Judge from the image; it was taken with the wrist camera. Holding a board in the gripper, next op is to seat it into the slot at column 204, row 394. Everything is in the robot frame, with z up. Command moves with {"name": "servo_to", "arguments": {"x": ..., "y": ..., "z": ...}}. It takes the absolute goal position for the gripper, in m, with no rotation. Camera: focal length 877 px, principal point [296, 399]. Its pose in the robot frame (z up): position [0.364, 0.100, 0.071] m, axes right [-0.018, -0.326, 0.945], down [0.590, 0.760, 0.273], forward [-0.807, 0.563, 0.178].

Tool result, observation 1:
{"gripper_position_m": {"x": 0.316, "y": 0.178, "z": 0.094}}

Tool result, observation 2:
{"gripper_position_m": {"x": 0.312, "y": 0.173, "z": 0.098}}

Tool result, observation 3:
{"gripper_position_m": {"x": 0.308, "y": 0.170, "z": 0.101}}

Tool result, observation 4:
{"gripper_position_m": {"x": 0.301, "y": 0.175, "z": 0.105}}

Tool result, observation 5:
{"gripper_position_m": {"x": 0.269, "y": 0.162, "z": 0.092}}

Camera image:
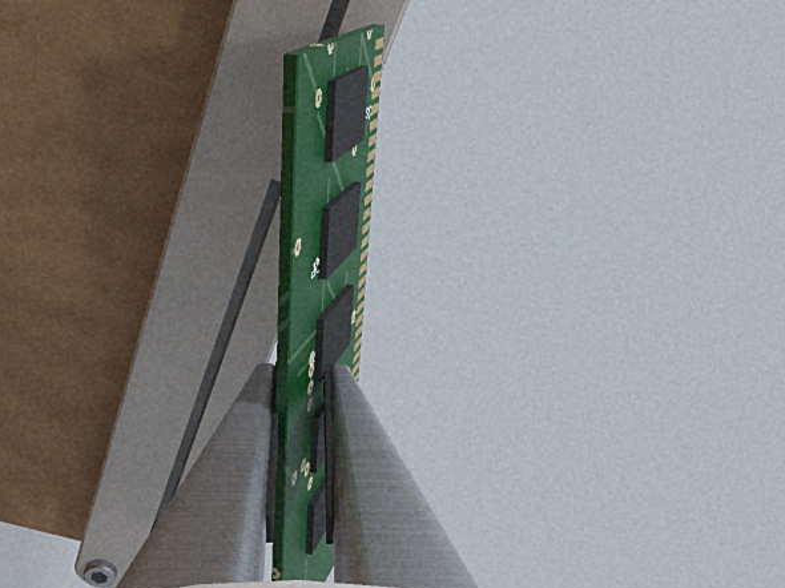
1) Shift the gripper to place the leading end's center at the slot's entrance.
{"name": "servo_to", "arguments": {"x": 0.257, "y": 0.191, "z": 0.075}}
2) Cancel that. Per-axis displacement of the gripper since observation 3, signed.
{"x": -0.039, "y": -0.008, "z": -0.009}
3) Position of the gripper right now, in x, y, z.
{"x": 0.269, "y": 0.162, "z": 0.092}
